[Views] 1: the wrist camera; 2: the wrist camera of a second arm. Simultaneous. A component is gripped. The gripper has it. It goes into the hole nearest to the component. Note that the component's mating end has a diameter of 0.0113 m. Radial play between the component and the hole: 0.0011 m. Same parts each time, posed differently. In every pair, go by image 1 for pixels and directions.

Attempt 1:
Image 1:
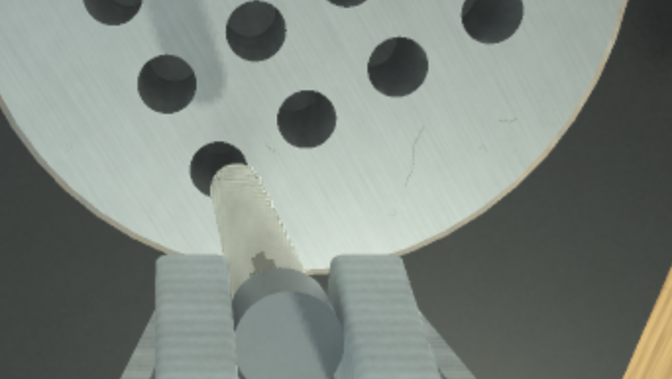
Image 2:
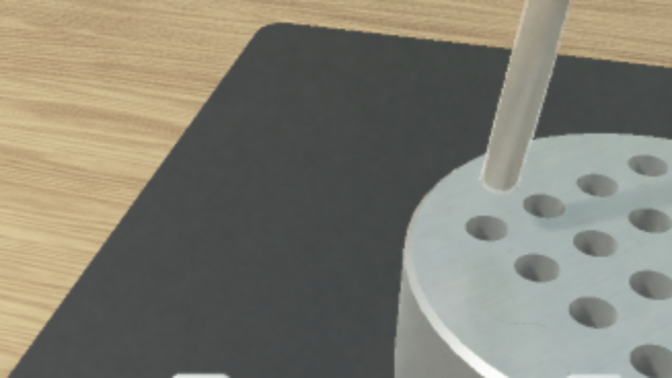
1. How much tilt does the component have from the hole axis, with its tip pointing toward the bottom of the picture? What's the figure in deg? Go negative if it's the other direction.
+4
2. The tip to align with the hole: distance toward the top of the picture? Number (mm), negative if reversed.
-0.3
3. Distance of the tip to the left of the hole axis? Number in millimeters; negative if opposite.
-3.7
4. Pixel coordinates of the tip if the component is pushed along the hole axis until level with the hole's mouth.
x=235, y=168
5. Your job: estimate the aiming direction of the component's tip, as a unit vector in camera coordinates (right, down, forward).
[0.00, -0.23, 0.97]

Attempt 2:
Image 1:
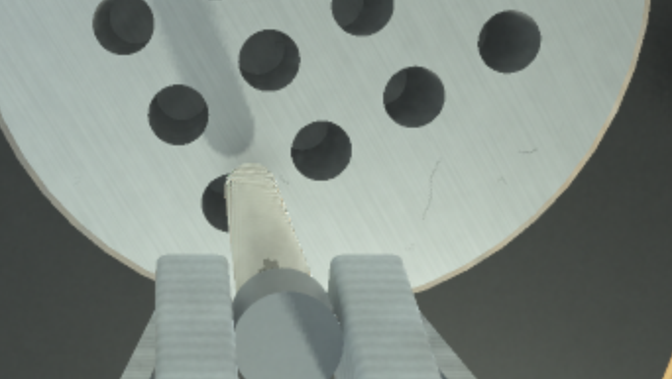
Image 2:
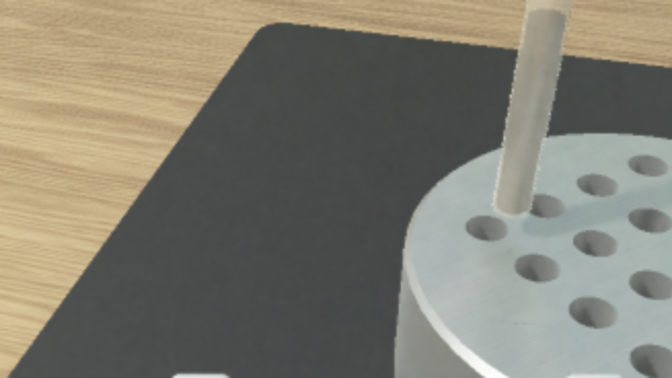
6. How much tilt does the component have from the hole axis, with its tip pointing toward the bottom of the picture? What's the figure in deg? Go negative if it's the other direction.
0
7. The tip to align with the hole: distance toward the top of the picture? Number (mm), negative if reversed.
-5.3
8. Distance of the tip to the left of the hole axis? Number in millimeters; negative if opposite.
-3.9
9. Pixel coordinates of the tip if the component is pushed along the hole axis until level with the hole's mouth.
x=249, y=180
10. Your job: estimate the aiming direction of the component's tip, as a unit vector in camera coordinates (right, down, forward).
[0.03, -0.23, 0.97]

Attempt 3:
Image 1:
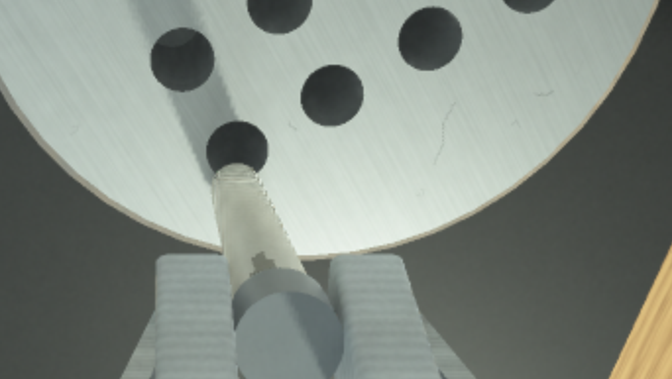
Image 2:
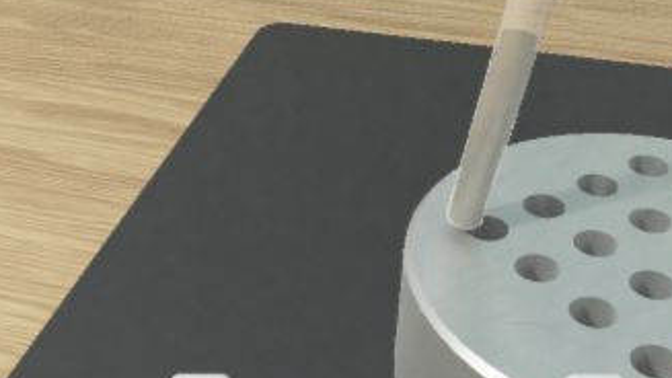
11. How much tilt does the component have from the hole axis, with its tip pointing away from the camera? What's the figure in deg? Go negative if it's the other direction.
+9
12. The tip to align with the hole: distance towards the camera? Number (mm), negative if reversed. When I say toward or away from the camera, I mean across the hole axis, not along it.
+7.2
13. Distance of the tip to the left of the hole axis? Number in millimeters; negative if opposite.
+2.7
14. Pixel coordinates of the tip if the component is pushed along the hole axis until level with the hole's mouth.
x=235, y=185
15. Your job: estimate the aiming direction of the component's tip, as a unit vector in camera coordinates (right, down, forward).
[0.00, -0.23, 0.97]
